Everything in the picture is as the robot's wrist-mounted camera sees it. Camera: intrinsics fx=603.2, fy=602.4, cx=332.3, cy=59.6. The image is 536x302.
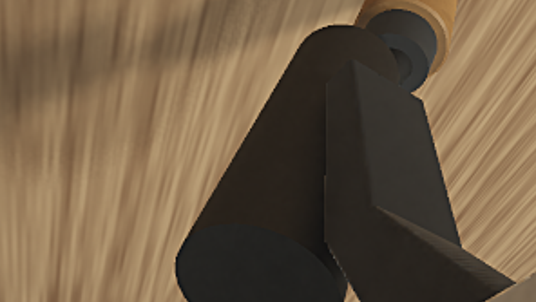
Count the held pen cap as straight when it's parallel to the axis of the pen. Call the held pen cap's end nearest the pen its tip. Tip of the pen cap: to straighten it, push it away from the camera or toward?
Toward
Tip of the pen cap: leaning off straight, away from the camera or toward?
Away
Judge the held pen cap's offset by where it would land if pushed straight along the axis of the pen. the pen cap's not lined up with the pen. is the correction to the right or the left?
to the right
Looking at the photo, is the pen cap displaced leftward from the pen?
Yes
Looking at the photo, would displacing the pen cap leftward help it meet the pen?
No
